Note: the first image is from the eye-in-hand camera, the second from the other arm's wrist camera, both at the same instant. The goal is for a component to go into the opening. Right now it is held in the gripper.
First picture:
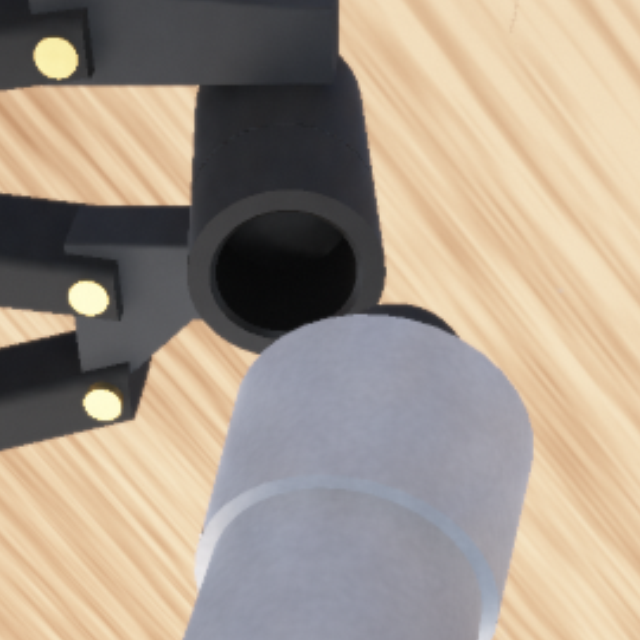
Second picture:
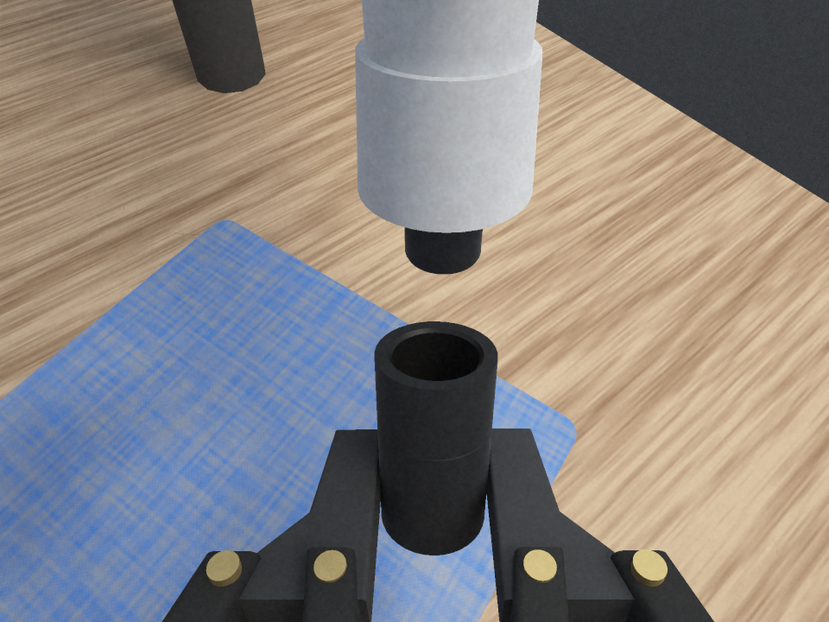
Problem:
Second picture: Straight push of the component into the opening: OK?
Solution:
No. Tilt the component's tail end 13 degrees away from the camera, pivoting on its tip. Move the component 1 mm left and 10 mm toward the camera. Then push it straight in.

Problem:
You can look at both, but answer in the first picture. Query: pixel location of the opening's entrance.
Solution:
[286, 276]

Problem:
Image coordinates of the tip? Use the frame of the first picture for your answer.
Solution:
[400, 356]

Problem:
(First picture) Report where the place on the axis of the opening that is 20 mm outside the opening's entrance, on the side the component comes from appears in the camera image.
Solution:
[292, 402]

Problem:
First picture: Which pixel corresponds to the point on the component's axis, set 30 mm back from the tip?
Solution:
[345, 585]

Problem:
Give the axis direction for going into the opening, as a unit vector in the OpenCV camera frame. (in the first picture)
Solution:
[0.02, -0.60, 0.80]

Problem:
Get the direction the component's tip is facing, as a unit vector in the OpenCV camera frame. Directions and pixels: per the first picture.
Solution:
[0.24, -0.59, 0.77]

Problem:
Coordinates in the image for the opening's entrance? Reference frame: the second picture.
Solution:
[436, 352]

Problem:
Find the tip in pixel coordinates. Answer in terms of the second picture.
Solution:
[442, 252]

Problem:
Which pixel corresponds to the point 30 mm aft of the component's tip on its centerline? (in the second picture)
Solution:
[448, 54]

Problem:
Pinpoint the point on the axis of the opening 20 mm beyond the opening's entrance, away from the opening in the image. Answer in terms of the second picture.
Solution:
[438, 230]

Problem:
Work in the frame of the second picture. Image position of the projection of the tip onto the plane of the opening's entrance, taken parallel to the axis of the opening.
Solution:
[441, 320]

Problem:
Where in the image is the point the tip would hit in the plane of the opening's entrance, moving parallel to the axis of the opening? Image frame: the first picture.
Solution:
[389, 280]
